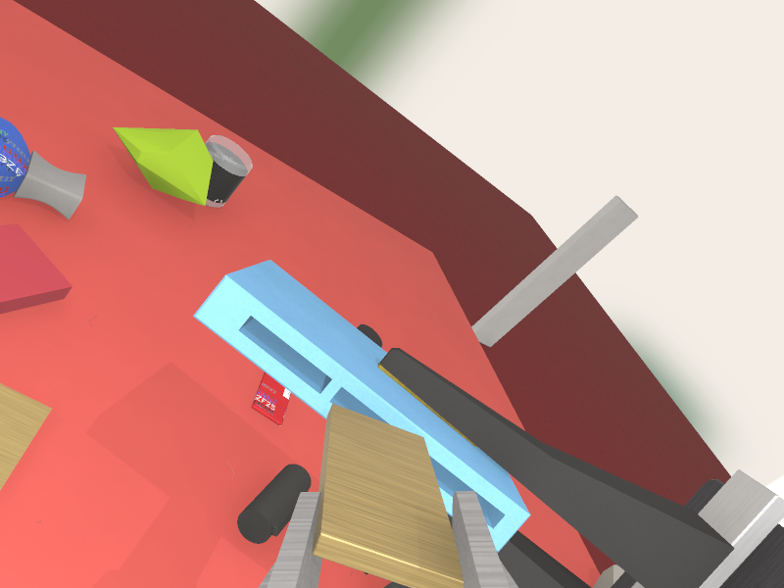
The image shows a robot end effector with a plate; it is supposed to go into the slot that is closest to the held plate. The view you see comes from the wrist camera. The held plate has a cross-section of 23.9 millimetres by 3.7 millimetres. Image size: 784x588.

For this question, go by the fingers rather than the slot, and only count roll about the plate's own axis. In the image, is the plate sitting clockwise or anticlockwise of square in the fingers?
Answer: clockwise
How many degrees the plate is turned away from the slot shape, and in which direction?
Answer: 17° counterclockwise
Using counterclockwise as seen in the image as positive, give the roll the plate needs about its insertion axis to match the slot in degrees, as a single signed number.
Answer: -17
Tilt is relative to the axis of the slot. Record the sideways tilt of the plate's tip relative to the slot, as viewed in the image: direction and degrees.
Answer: Left, 2°
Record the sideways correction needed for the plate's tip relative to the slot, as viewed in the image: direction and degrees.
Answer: Right, 2°
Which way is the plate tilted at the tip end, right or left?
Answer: Left
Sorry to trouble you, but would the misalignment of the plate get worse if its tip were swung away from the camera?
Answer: No
